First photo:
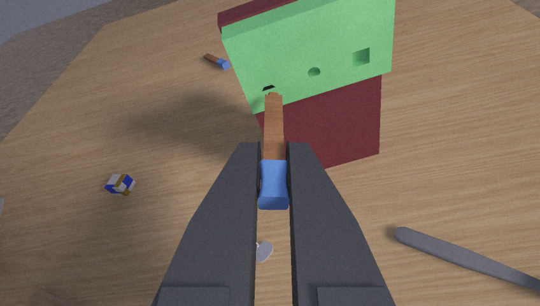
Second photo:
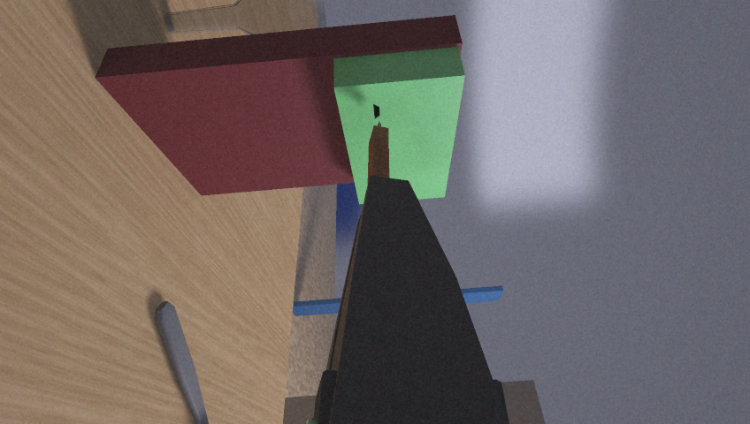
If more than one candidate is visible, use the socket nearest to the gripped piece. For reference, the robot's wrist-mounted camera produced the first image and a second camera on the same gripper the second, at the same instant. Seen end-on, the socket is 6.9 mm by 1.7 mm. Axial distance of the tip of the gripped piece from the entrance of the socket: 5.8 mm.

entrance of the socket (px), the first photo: [268, 87]
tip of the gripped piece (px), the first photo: [273, 92]
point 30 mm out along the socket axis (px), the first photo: [277, 125]
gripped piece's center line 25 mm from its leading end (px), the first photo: [273, 129]
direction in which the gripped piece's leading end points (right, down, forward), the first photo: [0.00, -0.79, 0.62]
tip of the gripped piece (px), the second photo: [378, 127]
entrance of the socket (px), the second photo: [376, 111]
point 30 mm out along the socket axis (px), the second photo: [381, 179]
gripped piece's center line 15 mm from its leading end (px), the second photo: [378, 156]
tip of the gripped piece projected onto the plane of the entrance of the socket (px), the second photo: [377, 115]
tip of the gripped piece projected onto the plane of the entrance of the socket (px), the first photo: [271, 86]

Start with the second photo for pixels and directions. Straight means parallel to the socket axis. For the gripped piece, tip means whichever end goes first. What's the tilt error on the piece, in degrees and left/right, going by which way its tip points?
3° right

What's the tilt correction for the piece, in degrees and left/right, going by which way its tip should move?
3° left

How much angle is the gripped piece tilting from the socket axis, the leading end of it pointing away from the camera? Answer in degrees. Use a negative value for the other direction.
9

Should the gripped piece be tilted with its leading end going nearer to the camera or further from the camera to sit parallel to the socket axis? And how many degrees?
9 deg nearer

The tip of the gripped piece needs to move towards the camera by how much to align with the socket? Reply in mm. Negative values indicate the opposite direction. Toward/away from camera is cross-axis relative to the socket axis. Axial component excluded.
2

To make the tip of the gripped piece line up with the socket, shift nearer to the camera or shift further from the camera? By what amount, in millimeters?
2 mm nearer

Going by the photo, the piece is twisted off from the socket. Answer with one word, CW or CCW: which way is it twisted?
CW

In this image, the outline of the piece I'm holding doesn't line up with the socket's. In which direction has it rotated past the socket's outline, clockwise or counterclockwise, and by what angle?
Clockwise, 17°.
